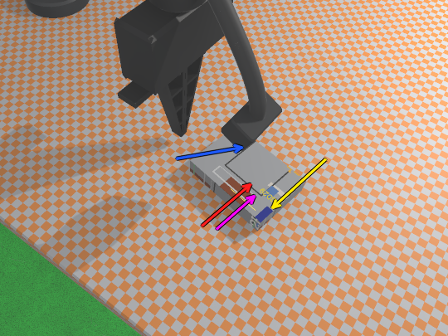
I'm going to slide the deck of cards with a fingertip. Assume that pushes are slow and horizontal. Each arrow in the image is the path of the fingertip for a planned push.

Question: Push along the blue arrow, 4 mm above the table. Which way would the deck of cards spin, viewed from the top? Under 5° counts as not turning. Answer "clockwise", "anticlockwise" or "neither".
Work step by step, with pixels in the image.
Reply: The push goes from [177, 158] to [241, 147].
In the image, it goes mostly right.
The center of mass is at [246, 175].
The push's line passes above the center of mass.
Pushing right, above the center of mass, turns it clockwise.
Answer: clockwise
